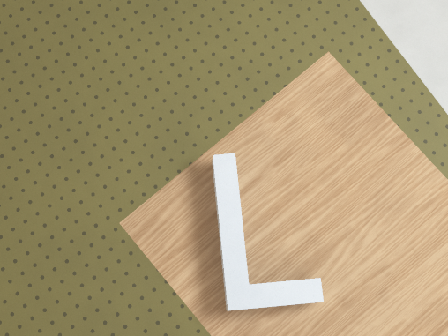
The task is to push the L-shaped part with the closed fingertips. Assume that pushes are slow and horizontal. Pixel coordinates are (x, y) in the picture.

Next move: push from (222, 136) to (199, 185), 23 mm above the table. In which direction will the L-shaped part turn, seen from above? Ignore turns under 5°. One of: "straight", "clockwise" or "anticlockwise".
anticlockwise
